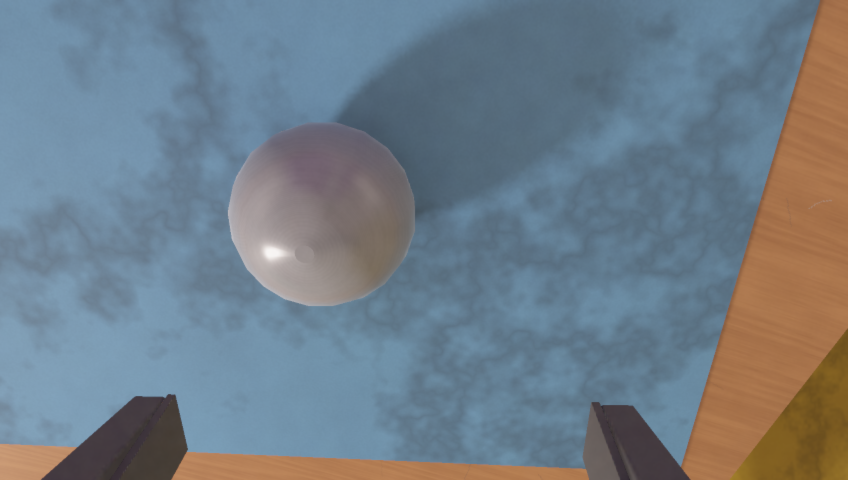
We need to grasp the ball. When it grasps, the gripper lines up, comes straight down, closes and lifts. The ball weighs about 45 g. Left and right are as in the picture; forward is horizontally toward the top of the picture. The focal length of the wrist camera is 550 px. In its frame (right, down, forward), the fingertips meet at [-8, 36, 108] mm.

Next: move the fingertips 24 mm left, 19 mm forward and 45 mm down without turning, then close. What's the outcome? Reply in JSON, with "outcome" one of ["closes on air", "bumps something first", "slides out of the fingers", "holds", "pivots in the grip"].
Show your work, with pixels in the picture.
Open fingertips: [153, 240] and [458, 244]
Their height above the table: 46 mm
Way in: clear.
The fingers overlap it by 7 mm from their tips.
They meet a corner or a slope.
That's too steep for friction to hold.
Answer: {"outcome": "slides out of the fingers"}
